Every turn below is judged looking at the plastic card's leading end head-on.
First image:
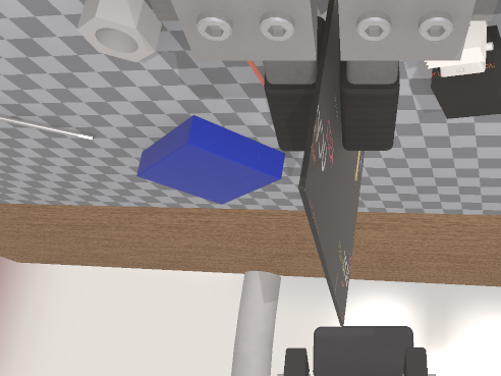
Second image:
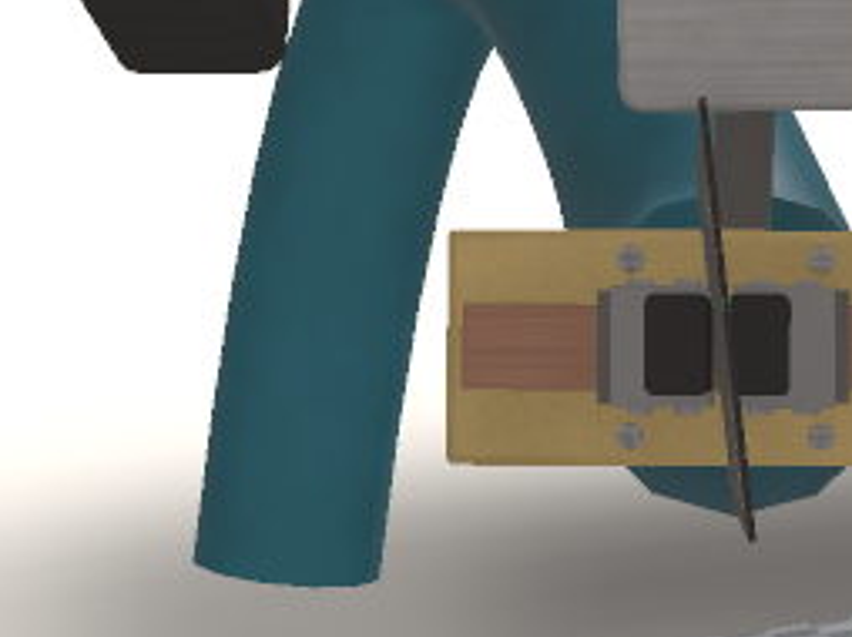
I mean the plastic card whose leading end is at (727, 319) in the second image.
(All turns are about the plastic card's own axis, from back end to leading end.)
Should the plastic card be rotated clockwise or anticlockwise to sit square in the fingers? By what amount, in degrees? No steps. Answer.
6.7° clockwise
